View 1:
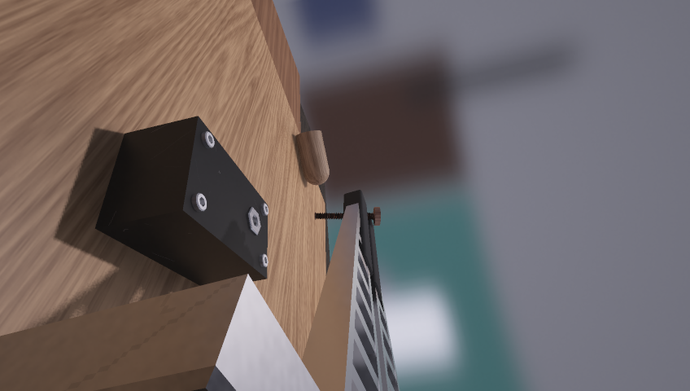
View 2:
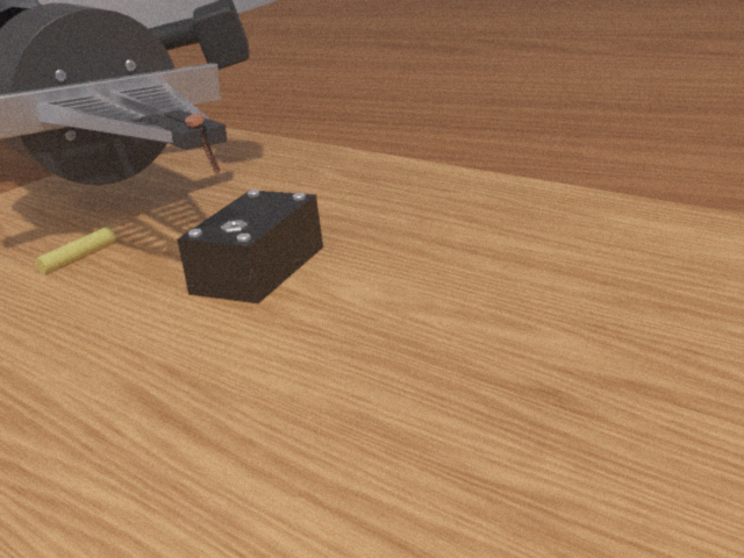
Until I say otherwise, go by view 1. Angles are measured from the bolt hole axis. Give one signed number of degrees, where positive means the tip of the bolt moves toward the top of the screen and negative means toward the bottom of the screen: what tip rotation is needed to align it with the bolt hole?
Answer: -11.5
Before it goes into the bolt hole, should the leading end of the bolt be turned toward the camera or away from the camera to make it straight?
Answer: away
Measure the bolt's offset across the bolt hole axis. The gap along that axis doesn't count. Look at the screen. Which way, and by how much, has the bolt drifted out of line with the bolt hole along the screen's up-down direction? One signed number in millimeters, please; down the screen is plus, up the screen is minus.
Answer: +2.7 mm
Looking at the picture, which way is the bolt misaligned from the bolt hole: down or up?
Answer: Down
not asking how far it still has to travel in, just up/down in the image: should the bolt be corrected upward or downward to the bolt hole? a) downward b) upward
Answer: b
